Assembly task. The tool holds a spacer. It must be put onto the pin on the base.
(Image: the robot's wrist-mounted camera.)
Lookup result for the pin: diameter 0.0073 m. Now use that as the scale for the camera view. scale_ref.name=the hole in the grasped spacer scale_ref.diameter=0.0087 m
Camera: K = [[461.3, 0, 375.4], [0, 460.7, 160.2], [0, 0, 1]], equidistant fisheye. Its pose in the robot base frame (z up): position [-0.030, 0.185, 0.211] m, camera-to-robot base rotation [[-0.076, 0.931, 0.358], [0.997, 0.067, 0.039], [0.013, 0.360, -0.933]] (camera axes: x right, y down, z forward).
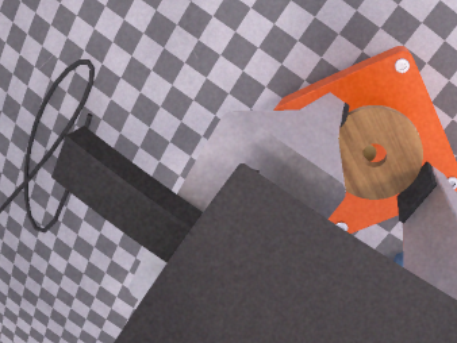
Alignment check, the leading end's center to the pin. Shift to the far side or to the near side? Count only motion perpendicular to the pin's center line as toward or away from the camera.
Far side
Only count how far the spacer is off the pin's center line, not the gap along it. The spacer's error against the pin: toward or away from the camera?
Toward
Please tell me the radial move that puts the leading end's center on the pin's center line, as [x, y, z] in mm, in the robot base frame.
[1.7, -2.8, 0.0]
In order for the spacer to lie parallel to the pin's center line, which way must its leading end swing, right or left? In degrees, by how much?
1° left
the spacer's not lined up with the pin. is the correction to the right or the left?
to the left
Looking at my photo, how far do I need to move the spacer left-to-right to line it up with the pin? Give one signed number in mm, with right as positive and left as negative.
-3 mm
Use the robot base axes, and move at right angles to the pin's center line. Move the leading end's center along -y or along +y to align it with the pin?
-y
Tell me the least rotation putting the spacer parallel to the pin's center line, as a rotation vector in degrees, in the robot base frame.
[-1, 1, 0]
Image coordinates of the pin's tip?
(366, 153)
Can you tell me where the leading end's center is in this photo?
(374, 150)
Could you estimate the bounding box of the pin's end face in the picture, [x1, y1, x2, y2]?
[356, 143, 376, 162]
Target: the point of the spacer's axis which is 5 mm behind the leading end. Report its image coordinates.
(374, 155)
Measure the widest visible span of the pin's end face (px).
20
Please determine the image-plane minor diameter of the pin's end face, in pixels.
19
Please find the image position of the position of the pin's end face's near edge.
(366, 143)
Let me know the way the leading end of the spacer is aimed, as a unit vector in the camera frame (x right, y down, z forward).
[0.00, -0.35, 0.94]
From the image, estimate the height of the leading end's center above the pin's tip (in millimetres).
2
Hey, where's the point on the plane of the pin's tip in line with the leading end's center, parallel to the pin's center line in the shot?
(374, 149)
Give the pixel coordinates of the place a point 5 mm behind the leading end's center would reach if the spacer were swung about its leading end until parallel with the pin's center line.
(374, 155)
